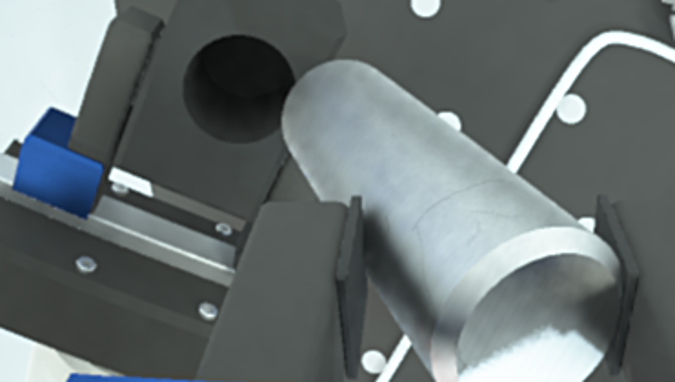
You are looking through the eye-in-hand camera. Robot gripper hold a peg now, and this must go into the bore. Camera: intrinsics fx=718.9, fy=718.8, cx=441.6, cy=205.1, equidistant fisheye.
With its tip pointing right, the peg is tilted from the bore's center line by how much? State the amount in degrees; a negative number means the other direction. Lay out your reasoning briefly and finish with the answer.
Tip at (338, 115)
50 mm back along its center line: (428, 213)
If it were straight, that would be at (355, 237)
The difference has a component of 70.9 px right
At about 6.84 px/mm, that's 70.9 / 6.84 = 10.4 mm
Its rear end leans asin(10.4 / 50) = 12° that way, so its tip points left
Final answer: -12
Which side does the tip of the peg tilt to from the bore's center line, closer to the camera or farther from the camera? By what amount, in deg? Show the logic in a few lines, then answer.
Tip at (338, 115)
50 mm back along its center line: (428, 213)
If it were straight, that would be at (355, 237)
The difference has a component of 23.2 px closer to the camera
At about 6.09 px/mm, that's 23.2 / 6.09 = 3.8 mm
Its rear end leans asin(3.8 / 50) = 4° that way, so its tip points farther from the camera
Final answer: 4 deg farther
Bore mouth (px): (239, 90)
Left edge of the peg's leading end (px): (290, 115)
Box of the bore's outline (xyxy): [182, 34, 296, 143]
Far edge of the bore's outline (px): (237, 143)
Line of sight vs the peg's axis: 22 deg
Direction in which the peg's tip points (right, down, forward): [-0.39, -0.39, 0.84]
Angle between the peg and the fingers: 23 deg
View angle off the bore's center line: 19 deg
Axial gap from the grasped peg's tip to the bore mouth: 14.1 mm
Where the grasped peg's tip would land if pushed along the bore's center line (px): (335, 94)
